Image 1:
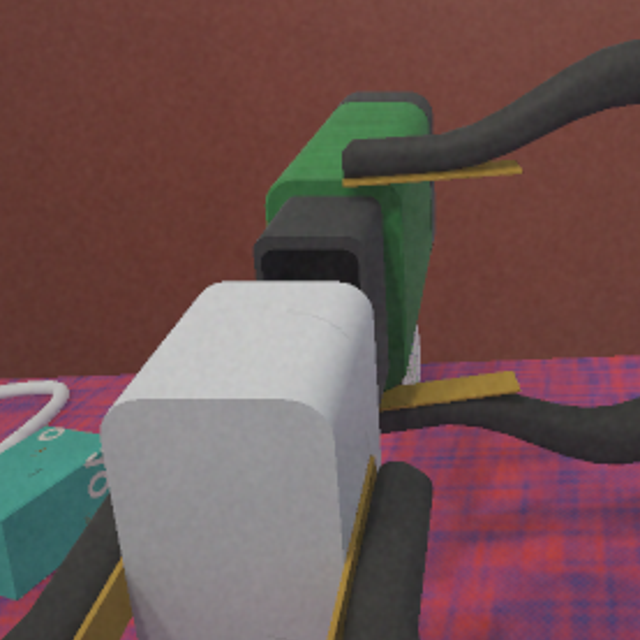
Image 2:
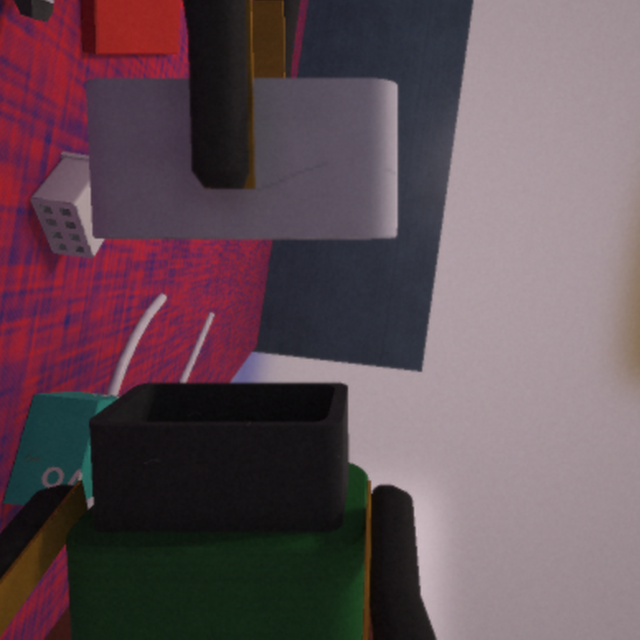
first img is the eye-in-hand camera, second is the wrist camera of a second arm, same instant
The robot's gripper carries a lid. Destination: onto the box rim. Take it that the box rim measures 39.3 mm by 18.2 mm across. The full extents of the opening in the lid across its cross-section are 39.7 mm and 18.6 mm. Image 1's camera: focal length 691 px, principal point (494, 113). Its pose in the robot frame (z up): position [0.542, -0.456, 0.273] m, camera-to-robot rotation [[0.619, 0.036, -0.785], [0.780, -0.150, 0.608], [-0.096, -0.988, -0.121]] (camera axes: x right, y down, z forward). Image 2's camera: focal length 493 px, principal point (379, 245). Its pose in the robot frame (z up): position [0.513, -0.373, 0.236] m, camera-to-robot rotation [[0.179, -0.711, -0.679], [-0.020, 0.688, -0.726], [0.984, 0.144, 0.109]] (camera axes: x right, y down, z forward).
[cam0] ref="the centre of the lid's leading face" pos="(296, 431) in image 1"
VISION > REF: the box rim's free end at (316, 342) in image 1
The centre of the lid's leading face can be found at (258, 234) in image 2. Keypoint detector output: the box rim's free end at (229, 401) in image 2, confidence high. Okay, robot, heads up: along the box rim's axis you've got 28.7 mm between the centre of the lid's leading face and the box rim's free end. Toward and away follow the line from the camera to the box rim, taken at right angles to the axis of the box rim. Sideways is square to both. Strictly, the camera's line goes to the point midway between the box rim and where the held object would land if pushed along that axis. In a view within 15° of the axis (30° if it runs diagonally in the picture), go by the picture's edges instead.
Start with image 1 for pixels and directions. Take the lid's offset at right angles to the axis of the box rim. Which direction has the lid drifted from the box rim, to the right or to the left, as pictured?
It has drifted to the right.

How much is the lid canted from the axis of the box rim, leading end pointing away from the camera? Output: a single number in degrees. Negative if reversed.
0.0

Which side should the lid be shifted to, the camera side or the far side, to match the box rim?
The far side, 8.1 mm.

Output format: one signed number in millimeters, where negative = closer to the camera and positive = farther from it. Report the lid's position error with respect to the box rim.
-8.1

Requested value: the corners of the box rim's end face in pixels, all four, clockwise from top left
(251, 236), (363, 236), (375, 440), (272, 439)

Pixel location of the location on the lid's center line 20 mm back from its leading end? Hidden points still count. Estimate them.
(239, 575)

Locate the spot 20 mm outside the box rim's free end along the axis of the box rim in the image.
(280, 426)

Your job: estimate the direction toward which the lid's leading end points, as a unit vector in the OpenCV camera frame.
[0.00, -0.27, 0.96]

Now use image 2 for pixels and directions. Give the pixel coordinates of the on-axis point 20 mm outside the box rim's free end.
(226, 284)

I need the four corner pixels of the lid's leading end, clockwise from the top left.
(78, 239), (152, 231), (393, 231), (398, 239)

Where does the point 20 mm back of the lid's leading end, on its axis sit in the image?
(255, 102)

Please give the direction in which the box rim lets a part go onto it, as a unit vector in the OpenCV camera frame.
[0.00, 1.00, 0.08]

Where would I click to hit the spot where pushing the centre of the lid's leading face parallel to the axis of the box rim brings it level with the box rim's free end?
(261, 414)

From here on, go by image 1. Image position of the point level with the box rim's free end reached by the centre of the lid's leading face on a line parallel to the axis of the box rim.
(344, 308)
